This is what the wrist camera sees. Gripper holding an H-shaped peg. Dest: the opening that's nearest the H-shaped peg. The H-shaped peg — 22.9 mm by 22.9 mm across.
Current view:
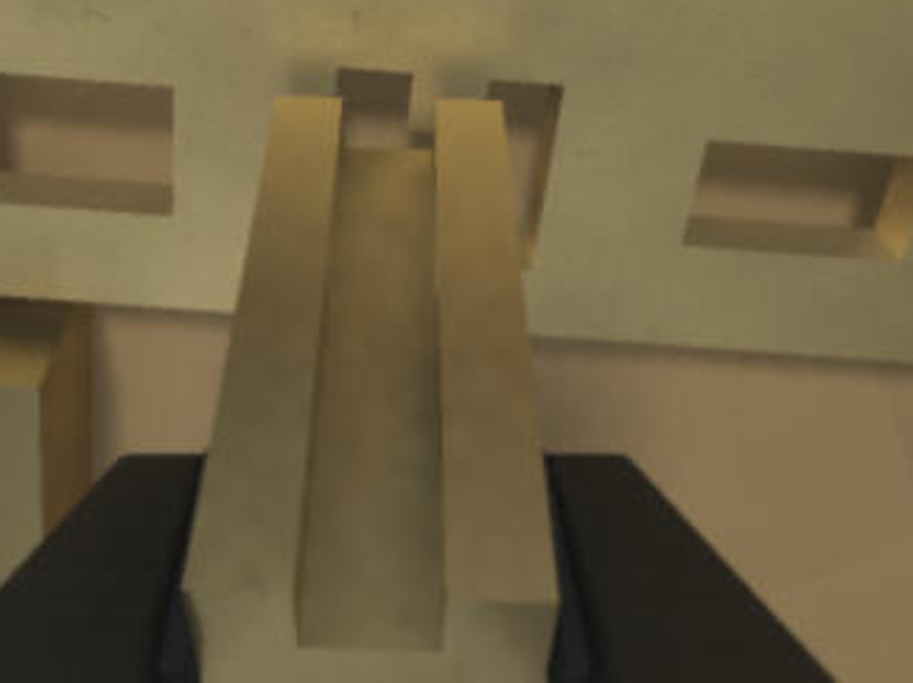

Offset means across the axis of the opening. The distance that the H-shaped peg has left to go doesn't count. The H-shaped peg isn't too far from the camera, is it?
No, it isn't.
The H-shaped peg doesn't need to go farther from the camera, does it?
Yes, it does.
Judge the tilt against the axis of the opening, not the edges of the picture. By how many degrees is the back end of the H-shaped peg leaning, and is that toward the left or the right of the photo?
2.2°, toward the left.
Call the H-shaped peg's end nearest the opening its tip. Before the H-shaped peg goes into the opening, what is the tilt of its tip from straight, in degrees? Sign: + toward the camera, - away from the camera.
+10.7°
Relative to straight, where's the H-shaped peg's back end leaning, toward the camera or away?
It's leaning away from the camera.
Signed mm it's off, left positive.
5.5 mm
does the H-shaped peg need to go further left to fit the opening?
no
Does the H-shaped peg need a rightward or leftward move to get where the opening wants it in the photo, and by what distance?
Rightward, 5.5 mm
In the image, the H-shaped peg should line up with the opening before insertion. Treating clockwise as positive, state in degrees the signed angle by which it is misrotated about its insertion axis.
-4.9°
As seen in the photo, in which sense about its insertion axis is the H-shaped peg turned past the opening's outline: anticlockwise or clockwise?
anticlockwise
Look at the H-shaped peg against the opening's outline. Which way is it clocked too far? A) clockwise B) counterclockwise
B
